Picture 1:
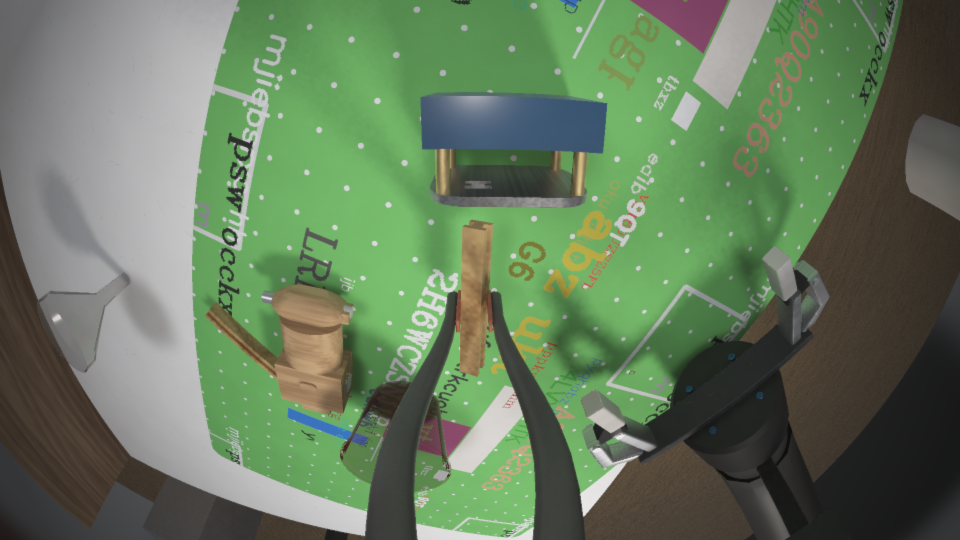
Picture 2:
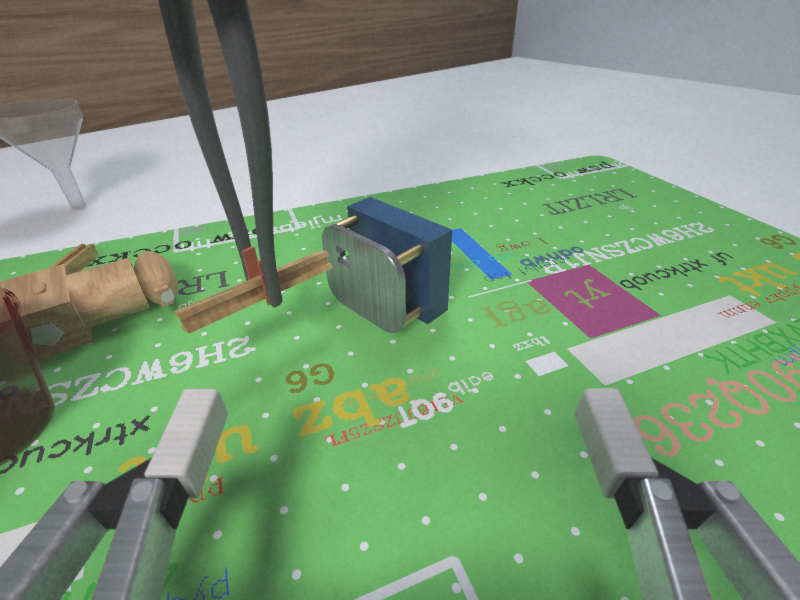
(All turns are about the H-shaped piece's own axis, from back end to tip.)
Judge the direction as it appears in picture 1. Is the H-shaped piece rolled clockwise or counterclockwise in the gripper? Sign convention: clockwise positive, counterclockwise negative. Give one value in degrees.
22
